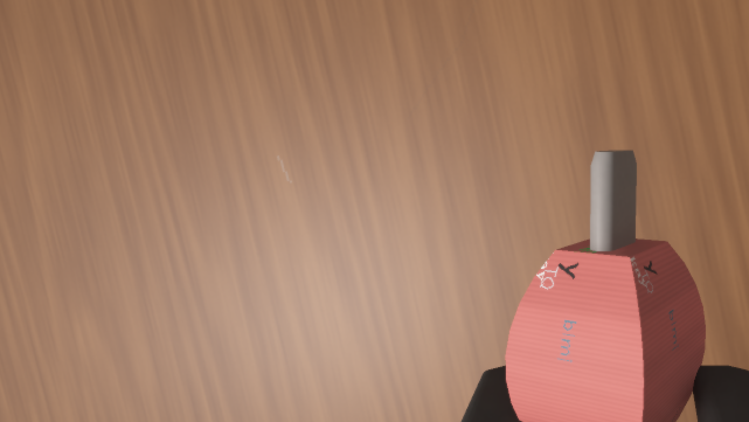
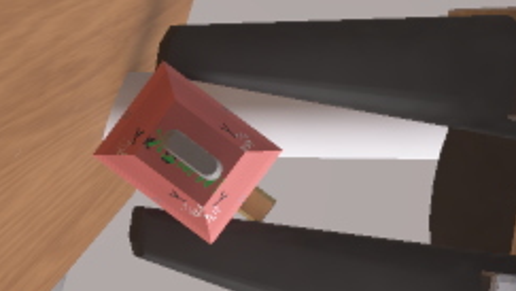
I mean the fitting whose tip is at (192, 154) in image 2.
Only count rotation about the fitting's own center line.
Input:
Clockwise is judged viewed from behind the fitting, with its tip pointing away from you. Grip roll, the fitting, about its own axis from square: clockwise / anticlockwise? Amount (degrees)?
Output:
28 deg anticlockwise
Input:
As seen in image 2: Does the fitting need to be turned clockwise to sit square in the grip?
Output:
no
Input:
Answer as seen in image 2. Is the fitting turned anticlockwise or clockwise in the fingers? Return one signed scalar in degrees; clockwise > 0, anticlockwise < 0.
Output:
28
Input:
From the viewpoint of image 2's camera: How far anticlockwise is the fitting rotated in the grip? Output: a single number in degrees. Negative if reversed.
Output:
-28
